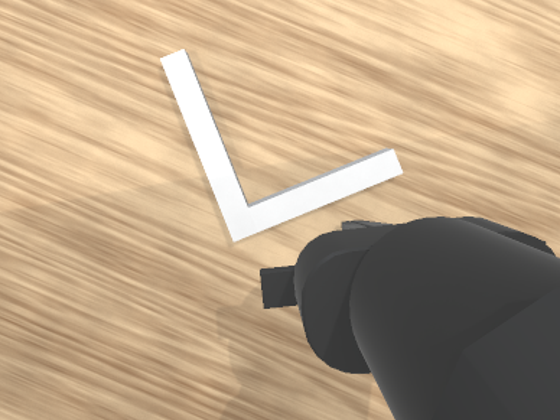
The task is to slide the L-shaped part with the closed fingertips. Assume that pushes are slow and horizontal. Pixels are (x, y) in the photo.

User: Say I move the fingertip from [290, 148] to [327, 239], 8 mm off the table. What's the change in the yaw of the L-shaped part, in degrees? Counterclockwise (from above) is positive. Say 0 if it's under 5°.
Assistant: -18
